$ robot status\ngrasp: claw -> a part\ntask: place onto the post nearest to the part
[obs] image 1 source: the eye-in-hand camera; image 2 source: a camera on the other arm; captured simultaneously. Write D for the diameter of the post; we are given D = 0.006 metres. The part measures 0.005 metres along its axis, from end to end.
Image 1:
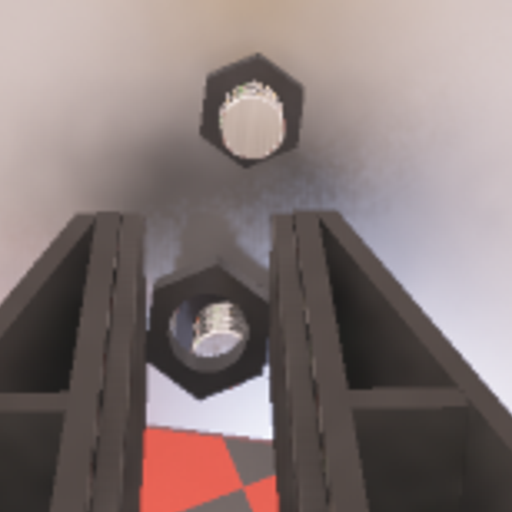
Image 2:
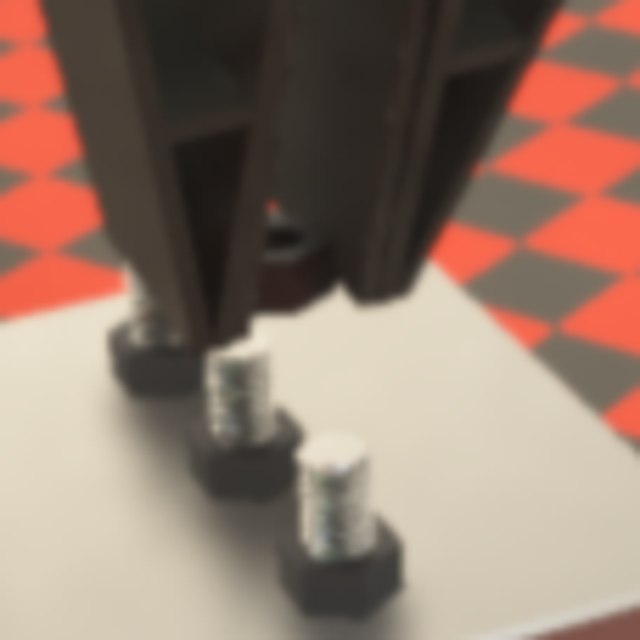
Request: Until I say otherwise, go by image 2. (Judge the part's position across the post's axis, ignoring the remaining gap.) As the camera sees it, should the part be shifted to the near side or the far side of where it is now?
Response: the near side

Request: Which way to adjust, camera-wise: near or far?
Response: Near.

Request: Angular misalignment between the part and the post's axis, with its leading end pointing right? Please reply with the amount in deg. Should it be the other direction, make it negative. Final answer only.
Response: 0

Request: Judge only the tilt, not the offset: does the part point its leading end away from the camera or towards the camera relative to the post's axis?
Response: Towards

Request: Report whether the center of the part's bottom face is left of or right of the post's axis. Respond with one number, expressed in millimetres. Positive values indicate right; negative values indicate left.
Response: -4

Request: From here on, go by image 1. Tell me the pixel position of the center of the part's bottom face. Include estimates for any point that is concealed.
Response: (207, 318)

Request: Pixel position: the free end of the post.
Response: (222, 361)

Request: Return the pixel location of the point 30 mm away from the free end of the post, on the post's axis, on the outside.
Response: (212, 498)

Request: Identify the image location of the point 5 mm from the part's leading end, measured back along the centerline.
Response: (208, 332)

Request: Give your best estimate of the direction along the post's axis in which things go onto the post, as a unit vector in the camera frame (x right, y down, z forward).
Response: [0.02, -0.09, 1.00]

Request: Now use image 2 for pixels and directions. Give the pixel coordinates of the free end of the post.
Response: (333, 449)

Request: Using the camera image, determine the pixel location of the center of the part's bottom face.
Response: (272, 296)

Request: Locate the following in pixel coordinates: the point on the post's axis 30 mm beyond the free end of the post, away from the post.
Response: (311, 118)

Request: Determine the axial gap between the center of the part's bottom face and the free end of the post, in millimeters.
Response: 12 mm

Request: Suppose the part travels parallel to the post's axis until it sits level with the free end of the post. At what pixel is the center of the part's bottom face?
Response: (281, 417)

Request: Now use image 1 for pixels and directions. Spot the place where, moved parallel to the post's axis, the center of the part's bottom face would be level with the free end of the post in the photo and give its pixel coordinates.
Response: (212, 282)

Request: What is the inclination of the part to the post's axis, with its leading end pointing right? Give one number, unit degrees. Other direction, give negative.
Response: -2

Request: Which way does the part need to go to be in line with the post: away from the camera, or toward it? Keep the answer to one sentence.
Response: It needs to go away from the camera.
